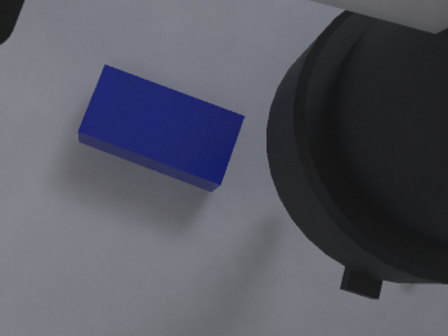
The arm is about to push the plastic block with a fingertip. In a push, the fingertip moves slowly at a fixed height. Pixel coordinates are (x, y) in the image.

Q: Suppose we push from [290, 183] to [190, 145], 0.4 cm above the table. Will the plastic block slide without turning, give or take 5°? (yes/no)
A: yes
